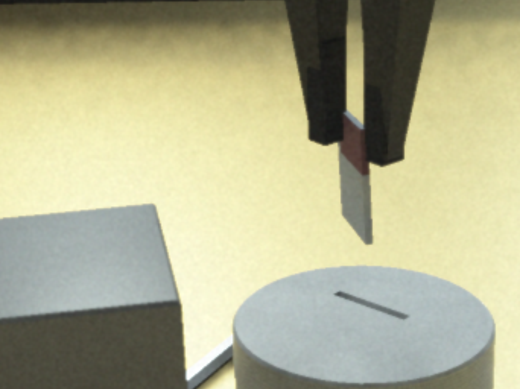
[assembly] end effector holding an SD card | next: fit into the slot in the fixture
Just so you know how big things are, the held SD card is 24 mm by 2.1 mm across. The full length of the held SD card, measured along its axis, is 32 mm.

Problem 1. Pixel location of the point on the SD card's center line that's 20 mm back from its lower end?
(353, 160)
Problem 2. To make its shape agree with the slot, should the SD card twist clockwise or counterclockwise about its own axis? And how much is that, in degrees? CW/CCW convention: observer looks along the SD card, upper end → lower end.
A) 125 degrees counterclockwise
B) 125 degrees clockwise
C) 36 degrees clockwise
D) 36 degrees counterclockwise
D
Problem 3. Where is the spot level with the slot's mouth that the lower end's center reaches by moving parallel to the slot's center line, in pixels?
(357, 312)
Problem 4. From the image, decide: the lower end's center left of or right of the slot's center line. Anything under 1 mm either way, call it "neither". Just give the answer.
left
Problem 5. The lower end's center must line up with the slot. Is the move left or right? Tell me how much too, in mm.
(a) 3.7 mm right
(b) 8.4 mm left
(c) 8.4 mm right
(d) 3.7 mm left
a
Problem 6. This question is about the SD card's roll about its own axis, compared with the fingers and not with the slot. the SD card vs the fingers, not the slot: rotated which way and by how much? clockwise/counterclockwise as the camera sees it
clockwise, 27°
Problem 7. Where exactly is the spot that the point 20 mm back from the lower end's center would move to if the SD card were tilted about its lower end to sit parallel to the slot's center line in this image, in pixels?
(356, 160)
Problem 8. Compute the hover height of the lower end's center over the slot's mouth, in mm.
25.1
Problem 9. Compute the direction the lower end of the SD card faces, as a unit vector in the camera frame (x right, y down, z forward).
[0.10, 0.94, 0.32]
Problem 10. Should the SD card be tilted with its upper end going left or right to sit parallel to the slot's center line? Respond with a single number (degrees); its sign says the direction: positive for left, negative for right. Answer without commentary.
-2
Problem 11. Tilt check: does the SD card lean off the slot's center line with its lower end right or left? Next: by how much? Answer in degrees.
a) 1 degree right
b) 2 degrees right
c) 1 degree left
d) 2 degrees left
b
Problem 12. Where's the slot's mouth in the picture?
(370, 305)
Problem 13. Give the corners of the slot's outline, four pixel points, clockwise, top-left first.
(333, 294), (339, 290), (410, 315), (403, 319)
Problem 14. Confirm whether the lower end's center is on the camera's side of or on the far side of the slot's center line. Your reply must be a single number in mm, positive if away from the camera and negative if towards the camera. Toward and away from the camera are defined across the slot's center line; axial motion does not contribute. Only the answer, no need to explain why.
-4.4
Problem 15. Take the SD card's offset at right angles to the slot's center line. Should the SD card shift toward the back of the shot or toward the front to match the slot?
Toward the back
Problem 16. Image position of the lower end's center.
(356, 229)
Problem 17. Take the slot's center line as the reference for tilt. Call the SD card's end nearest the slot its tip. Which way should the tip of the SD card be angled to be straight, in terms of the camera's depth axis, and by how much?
Away from the camera, 2°
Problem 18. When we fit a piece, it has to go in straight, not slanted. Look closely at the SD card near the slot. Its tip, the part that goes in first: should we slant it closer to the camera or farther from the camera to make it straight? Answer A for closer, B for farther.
B
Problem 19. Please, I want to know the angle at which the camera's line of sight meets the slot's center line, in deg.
63
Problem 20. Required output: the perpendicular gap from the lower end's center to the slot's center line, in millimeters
5.7
